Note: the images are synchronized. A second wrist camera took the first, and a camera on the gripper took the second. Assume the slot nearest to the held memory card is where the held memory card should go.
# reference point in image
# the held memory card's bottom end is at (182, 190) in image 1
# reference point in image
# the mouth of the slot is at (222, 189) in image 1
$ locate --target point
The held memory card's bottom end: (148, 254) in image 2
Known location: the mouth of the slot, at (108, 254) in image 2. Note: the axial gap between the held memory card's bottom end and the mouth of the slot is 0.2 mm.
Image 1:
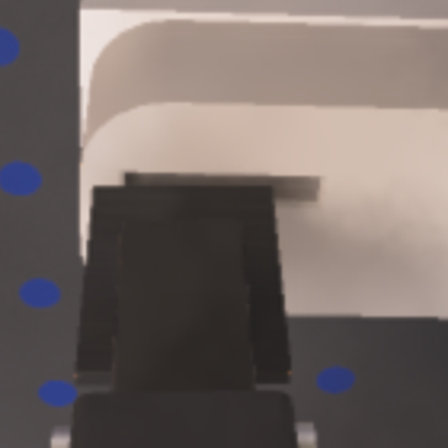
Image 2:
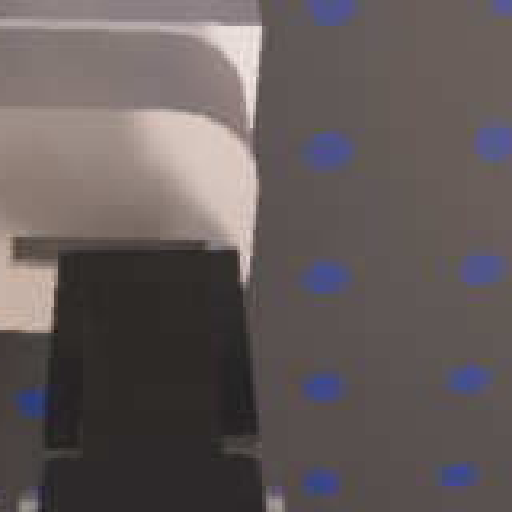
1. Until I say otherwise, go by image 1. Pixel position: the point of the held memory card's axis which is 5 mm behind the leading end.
(182, 215)

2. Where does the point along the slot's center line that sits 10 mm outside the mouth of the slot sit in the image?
(225, 241)

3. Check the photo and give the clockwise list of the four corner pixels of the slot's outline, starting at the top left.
(124, 175), (321, 180), (318, 204), (124, 199)

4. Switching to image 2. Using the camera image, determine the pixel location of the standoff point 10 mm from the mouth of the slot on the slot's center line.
(107, 305)

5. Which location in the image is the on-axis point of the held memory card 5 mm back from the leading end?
(149, 279)

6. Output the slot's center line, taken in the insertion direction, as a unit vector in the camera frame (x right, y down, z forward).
[-0.02, -0.54, 0.84]

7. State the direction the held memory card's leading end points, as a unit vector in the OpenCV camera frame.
[-0.02, -0.54, 0.84]

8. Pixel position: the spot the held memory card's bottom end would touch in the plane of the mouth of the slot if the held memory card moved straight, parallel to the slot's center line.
(148, 253)

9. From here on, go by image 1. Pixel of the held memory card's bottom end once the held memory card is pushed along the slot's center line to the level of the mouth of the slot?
(182, 189)

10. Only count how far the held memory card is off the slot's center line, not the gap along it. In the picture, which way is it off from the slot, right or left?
left

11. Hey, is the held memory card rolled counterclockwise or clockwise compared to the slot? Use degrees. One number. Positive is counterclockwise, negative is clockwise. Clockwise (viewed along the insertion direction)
2.4

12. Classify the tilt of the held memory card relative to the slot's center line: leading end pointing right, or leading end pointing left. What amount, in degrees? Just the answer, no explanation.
0.0°

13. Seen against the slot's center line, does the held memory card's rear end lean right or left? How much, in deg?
0.0°
